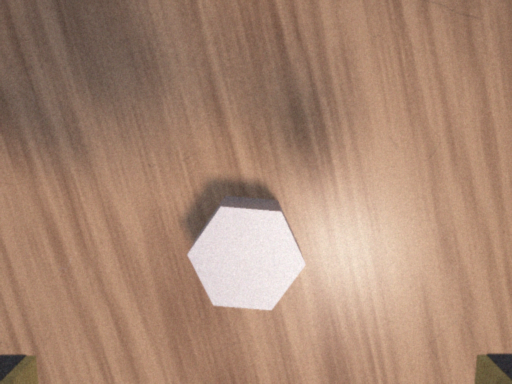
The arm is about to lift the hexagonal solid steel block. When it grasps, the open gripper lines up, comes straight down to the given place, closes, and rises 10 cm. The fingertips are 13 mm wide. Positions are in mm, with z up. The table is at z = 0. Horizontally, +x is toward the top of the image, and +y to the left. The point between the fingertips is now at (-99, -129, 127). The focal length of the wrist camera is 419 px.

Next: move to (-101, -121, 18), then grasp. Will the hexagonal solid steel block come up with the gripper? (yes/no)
yes

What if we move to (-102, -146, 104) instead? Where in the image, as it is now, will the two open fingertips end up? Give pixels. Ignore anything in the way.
(140, 341) and (491, 341)

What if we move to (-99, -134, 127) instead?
(62, 380) and (496, 379)
